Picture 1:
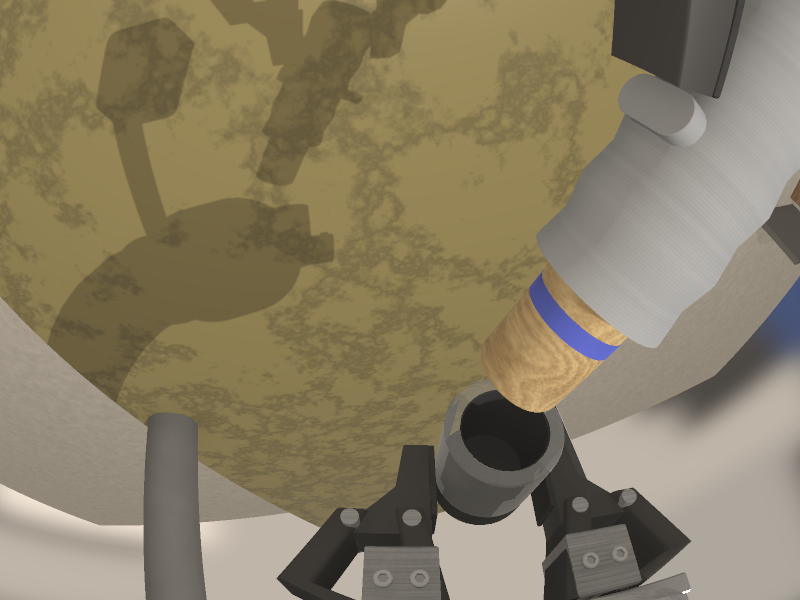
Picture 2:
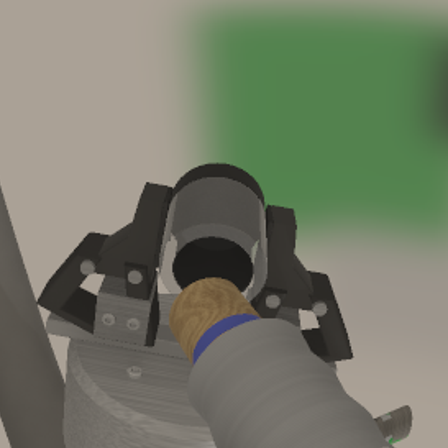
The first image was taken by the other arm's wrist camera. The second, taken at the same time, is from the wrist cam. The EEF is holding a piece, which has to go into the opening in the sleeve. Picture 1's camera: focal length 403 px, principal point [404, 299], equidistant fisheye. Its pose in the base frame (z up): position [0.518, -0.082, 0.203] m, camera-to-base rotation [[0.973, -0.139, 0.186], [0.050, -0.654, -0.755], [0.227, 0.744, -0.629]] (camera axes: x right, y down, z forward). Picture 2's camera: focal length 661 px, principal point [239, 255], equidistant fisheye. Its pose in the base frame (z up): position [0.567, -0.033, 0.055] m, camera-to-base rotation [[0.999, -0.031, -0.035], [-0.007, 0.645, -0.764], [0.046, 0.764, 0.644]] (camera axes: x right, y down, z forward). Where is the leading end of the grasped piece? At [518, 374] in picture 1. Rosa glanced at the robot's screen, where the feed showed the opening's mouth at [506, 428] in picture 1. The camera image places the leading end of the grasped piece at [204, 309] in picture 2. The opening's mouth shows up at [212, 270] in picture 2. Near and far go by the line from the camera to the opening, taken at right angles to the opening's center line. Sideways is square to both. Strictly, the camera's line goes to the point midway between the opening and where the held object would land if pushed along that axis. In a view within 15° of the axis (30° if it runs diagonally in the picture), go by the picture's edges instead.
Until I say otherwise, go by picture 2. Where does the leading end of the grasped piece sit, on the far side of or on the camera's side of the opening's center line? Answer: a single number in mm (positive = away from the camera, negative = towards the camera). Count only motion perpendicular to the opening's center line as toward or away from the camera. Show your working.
Picture 2: tip at [204, 309], opening at [212, 270]
Picture 1: tip at [518, 374], opening at [506, 428]
Let g be the gap along the axis, d the offset away from picture 2's camera, and s the offset to the right in picture 2
s ≈ -1.5 mm
In picture 2 it looks 9.8 mm out along the axis: 0.6 g + 0.8 d + 0.01 s = 9.8
In picture 1 it looks 10.8 mm out along the axis: 0.52 g - 0.68 d + 0.52 s = 10.8
Solving: g = 19.3 mm, d = -2.2 mm
Answer: -2.2

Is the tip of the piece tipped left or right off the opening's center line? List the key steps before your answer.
Tip at [204, 309]
30 mm back along its center line: [258, 386]
If it were straight, that would be at [197, 398]
The difference has a component of 60.9 px right
At about 4.65 px/mm, that's 60.9 / 4.65 = 13.1 mm
Its back end leans asin(13.1 / 30) = 26° that way, so its tip points left
Answer: left

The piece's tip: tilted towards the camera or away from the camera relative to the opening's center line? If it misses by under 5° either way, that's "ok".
ok

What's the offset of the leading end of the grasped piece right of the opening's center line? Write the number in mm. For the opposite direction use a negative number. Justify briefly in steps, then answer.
Tip at [204, 309], opening at [212, 270]
Gap along the axis ≈ 19.5 mm
Pushed straight in, it lands at [207, 263]
Its miss has a component of 5.5 px left
Scale that way ≈ 3.67 px/mm
Offset = 5.5 / 3.67 = 1.5 mm
Answer: -1.5
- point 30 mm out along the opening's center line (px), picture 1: [543, 349]
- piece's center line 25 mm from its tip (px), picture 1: [601, 284]
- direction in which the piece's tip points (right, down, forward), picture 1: [-0.46, 0.71, 0.54]
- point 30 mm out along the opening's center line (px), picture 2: [207, 345]
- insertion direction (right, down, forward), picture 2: [0.01, -0.58, 0.82]
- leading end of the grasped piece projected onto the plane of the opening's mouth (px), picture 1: [498, 421]

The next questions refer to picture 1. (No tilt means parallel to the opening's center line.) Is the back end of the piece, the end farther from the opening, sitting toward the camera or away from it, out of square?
Away from it
